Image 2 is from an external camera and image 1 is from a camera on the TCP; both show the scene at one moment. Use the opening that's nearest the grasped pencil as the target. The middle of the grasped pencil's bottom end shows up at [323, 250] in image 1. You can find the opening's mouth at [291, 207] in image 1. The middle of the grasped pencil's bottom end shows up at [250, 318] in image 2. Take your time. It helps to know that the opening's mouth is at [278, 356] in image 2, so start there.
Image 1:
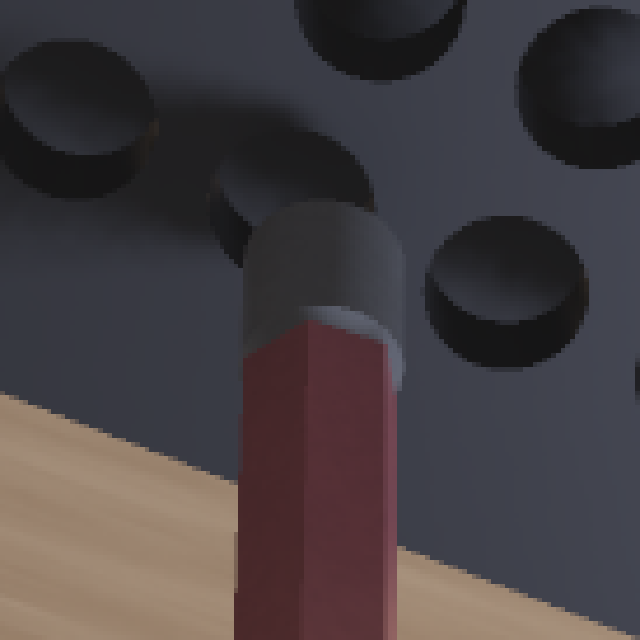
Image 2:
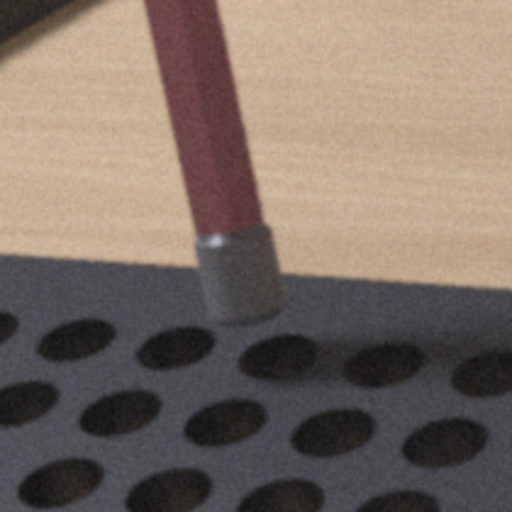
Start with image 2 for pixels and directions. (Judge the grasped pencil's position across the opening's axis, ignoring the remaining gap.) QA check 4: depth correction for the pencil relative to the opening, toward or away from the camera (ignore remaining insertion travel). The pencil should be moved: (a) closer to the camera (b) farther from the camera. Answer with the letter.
a
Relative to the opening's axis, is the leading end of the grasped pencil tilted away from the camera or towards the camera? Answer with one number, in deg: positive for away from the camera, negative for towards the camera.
-18
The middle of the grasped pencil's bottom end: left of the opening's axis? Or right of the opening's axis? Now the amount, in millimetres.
1.8 mm left
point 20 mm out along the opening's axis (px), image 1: [271, 366]
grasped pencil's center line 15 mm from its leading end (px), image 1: [319, 453]
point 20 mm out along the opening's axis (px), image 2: [235, 189]
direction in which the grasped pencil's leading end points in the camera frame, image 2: [0.16, 0.95, 0.27]
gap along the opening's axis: 4.8 mm
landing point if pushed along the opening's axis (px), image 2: [260, 357]
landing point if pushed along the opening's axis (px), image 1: [327, 214]
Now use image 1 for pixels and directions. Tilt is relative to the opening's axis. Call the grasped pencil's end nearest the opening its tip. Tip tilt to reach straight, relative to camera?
17° away from the camera.
